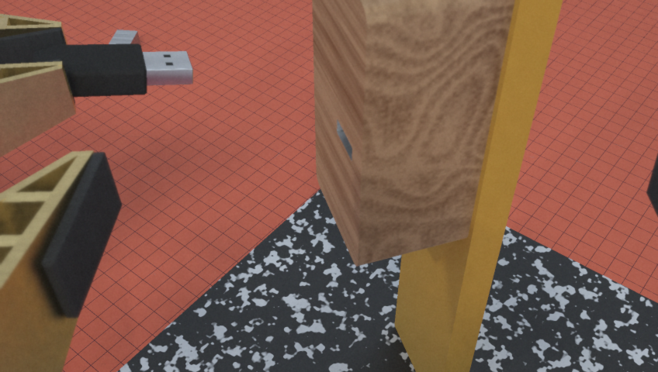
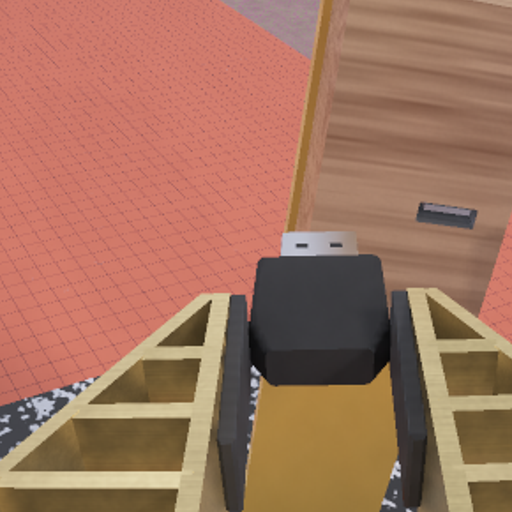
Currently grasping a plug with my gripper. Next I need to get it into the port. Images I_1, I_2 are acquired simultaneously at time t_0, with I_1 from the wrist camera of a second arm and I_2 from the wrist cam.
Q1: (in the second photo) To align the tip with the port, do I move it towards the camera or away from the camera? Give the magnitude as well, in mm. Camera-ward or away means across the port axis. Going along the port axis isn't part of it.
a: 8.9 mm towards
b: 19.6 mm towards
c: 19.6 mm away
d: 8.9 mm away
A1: c

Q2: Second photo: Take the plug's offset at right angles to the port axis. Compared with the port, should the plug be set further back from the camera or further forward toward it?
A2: Further back
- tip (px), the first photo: (190, 67)

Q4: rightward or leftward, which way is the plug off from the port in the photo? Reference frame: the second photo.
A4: leftward

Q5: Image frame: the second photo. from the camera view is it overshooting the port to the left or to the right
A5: to the left
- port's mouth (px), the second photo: (446, 215)

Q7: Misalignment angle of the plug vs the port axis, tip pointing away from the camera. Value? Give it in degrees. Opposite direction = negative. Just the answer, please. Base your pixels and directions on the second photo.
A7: 10
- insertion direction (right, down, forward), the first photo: [0.95, -0.22, 0.22]
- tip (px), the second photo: (319, 244)
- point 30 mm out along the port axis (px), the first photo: (231, 164)
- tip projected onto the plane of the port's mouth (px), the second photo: (315, 148)
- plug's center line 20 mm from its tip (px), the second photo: (319, 299)
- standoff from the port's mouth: 33.8 mm
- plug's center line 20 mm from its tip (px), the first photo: (111, 69)

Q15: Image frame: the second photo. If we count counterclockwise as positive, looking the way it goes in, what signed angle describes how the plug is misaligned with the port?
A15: 10°

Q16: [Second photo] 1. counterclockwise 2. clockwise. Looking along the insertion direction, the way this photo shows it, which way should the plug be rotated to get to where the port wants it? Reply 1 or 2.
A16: 2
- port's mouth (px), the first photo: (344, 139)
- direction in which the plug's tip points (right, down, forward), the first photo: [0.95, -0.07, 0.30]
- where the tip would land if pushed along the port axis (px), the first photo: (311, 45)
